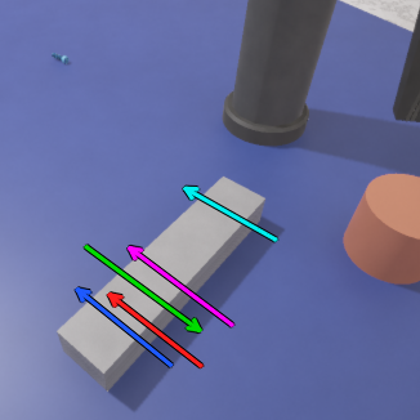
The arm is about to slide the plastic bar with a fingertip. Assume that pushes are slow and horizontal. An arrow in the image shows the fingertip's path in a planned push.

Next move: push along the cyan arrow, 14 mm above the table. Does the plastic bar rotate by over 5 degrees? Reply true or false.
true
